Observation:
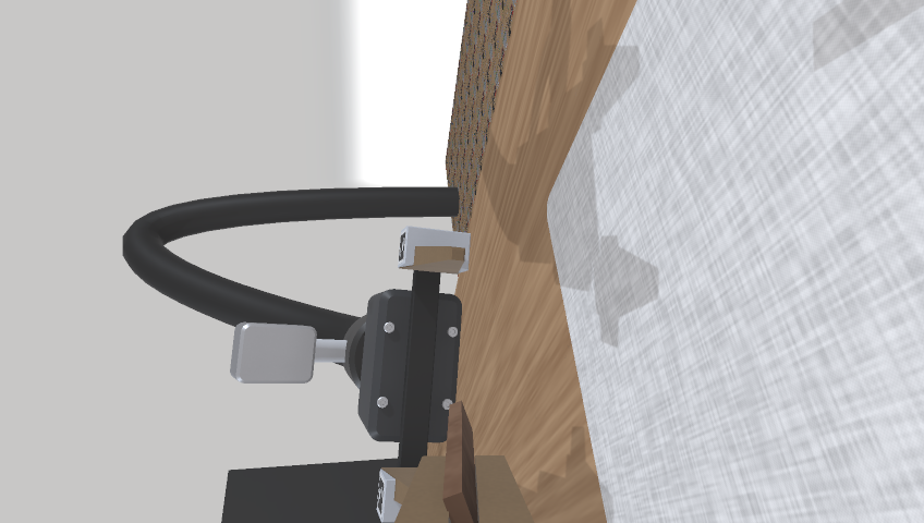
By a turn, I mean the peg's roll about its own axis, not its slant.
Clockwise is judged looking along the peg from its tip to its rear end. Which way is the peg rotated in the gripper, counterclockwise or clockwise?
clockwise

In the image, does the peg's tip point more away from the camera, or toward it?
away

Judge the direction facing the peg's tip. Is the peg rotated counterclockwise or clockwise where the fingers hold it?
clockwise

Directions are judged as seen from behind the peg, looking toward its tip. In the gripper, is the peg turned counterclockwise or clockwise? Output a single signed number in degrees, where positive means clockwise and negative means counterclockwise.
-19.5

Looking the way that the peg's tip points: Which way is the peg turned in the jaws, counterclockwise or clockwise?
counterclockwise
